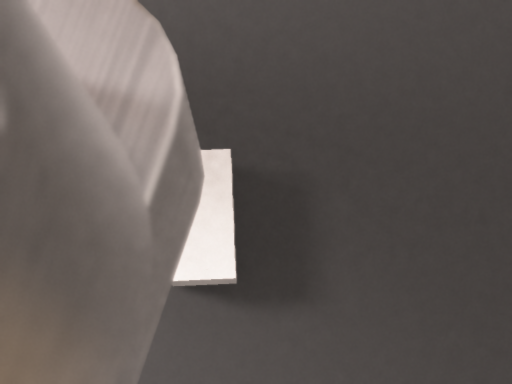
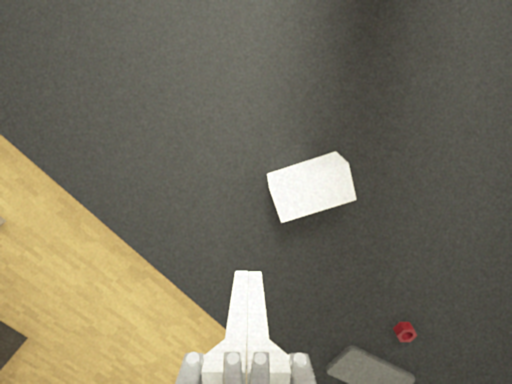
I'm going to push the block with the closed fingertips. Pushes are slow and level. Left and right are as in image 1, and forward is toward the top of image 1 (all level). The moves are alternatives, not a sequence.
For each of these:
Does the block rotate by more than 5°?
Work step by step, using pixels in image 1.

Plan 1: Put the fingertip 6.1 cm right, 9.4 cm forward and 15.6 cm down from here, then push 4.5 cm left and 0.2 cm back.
Center of mass: (201, 219)
Path: (268, 172) to (199, 175)
Looking along the push, its line passes 3.0 cm right of the center of mass.
Pushing on the right turns it counterclockwise.
Answer: Yes

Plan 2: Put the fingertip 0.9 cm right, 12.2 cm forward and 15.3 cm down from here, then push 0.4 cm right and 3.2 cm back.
Center of mass: (201, 219)
Path: (189, 129) to (194, 177)
Looking along the push, its line passes 0.2 cm right of the center of mass.
That leaves almost no lever to turn it.
Answer: No
